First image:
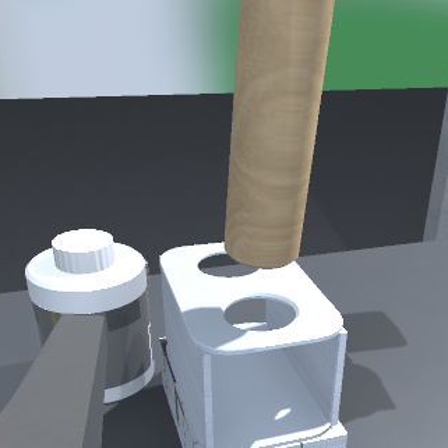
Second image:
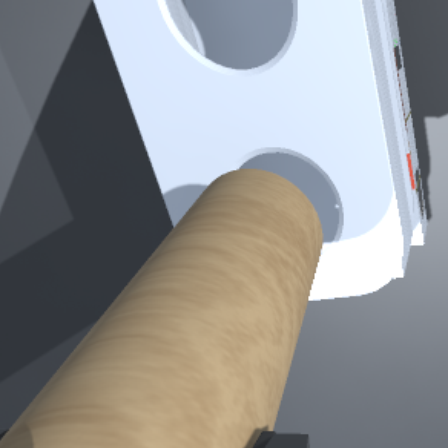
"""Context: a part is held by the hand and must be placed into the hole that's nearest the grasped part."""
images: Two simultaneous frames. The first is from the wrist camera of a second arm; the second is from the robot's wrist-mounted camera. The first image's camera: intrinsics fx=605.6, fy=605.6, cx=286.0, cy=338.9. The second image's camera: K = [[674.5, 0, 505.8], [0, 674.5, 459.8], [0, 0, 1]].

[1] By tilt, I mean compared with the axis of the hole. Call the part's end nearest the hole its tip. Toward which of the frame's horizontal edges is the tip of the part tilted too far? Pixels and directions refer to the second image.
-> Toward the top edge
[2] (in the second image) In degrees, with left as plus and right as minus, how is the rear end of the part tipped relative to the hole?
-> -4°
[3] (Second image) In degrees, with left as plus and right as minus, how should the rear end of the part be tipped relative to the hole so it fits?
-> +4°
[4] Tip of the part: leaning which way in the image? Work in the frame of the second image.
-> Left
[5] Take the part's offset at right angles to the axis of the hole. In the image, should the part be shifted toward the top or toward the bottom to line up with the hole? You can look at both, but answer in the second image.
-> Toward the bottom
